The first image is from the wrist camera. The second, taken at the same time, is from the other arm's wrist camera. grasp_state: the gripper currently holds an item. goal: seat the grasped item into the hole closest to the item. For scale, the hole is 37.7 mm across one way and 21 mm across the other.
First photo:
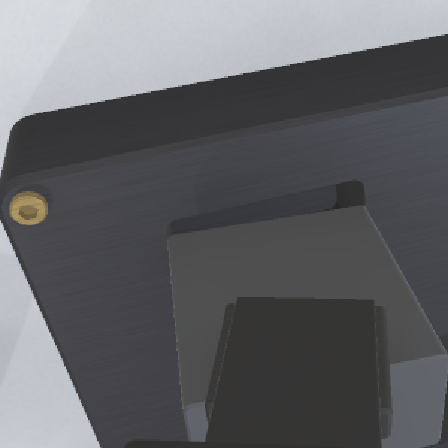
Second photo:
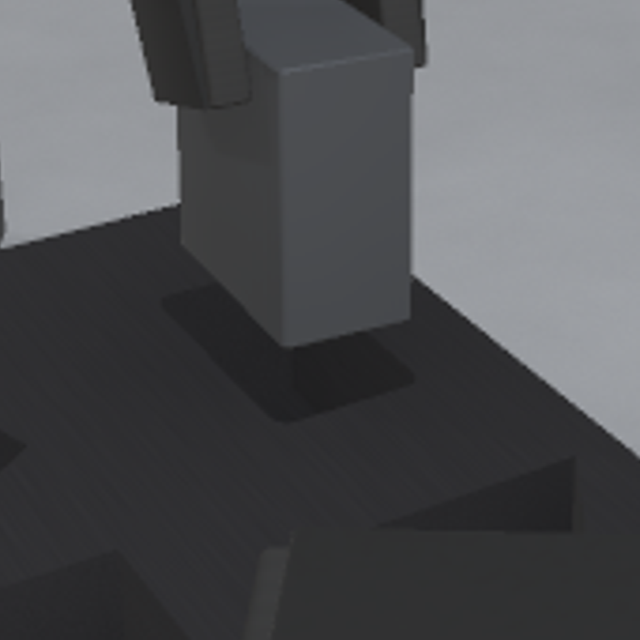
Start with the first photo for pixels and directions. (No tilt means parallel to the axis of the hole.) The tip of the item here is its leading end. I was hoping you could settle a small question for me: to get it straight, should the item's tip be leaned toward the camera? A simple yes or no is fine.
Yes
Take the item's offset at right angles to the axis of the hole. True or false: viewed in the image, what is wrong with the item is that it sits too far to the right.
False
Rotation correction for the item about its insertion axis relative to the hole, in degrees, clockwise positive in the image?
-3
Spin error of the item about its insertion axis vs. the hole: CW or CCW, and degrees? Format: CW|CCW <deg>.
CW 3
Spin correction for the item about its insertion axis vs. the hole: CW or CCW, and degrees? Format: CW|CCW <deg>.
CCW 3
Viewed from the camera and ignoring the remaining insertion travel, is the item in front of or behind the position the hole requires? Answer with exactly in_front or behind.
in_front
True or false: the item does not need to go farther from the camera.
False
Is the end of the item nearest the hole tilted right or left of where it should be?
right
